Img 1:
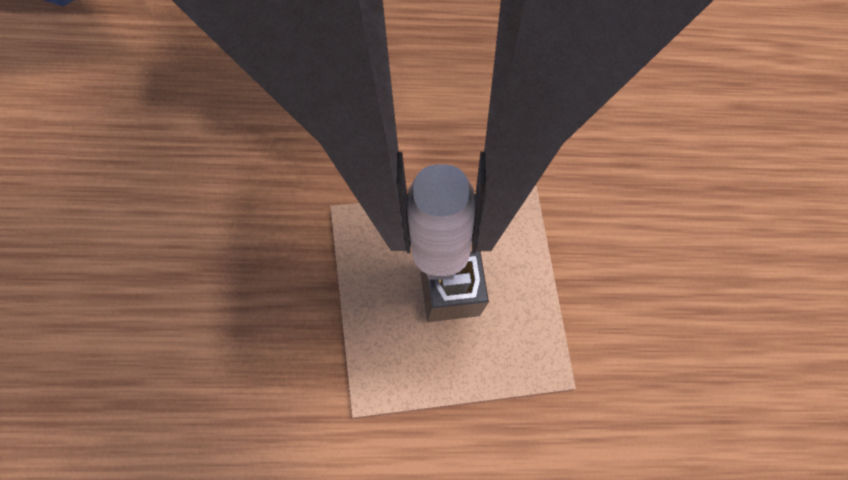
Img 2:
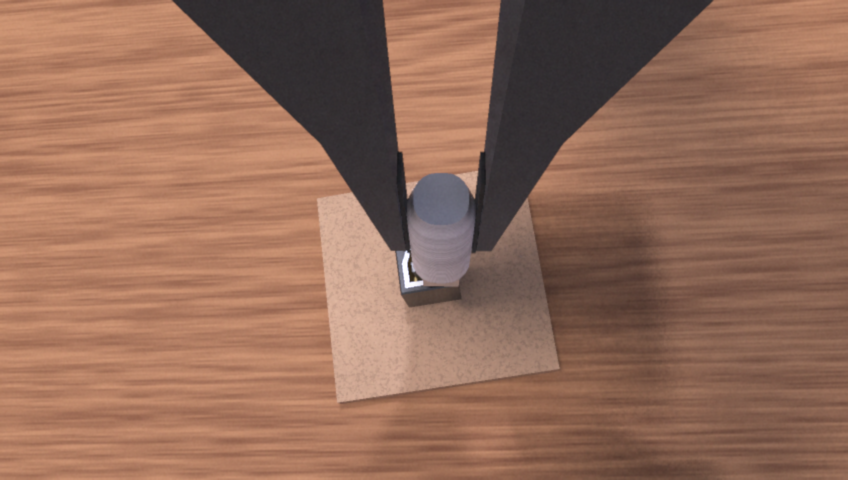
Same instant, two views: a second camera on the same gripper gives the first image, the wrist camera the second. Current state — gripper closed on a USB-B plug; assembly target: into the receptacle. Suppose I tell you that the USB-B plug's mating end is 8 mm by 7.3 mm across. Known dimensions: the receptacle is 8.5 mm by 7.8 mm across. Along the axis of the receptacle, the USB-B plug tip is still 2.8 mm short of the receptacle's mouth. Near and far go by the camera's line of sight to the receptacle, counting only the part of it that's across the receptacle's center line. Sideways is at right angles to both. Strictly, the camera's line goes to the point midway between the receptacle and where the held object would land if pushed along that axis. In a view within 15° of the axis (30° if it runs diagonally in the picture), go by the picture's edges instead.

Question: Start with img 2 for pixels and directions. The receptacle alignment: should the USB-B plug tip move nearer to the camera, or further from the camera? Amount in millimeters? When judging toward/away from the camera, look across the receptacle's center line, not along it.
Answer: Further, 3.8 mm
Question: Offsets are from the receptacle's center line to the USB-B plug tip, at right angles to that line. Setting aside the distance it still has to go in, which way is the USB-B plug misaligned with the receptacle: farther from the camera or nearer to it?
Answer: Nearer
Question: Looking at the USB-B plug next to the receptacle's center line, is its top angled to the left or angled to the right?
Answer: Right
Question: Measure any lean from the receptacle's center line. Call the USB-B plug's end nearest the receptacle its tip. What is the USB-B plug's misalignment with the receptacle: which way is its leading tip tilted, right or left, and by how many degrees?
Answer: Left, 5.6 degrees
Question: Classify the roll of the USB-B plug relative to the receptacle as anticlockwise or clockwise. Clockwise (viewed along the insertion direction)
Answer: Clockwise
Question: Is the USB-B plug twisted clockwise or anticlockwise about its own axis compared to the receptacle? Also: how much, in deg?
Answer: Clockwise, 8.2 degrees
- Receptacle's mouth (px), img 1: (457, 278)
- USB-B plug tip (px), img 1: (441, 264)
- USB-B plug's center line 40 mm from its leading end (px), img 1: (441, 202)
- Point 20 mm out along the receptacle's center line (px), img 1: (468, 251)
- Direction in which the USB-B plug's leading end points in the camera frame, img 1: [0.02, 0.31, 0.95]
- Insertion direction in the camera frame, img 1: [-0.08, 0.32, 0.94]
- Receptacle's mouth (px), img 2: (425, 264)
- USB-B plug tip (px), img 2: (440, 270)
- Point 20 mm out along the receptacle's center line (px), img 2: (413, 239)
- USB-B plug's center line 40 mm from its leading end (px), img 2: (441, 210)
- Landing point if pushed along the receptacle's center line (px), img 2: (442, 274)
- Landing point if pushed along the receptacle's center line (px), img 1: (439, 267)
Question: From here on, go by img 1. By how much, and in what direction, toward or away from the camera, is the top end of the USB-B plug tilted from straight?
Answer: 2.9° toward the camera
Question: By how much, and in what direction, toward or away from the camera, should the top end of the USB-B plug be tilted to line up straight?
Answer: 2.9° away from the camera
